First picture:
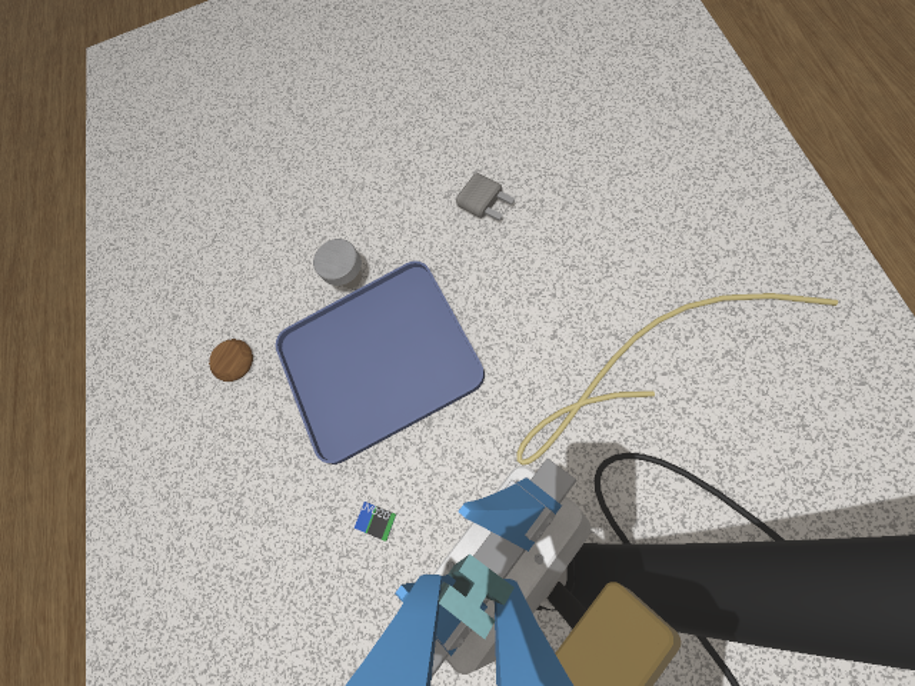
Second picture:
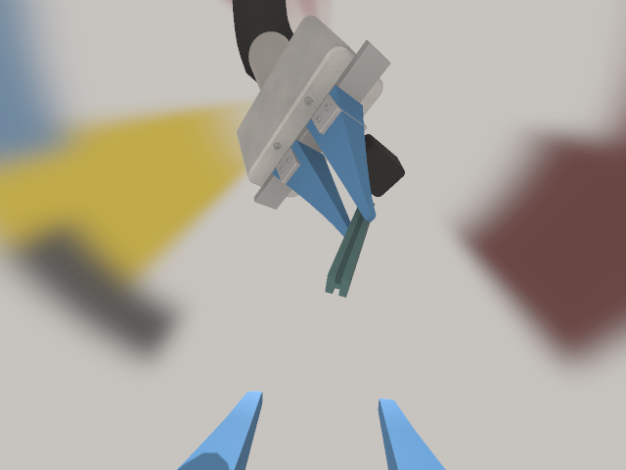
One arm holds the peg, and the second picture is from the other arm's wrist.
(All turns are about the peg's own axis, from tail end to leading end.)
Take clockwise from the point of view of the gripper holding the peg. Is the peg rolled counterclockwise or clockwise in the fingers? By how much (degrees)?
31° clockwise
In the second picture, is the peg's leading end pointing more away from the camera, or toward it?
Toward
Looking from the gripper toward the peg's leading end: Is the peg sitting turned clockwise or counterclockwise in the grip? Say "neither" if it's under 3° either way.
Clockwise
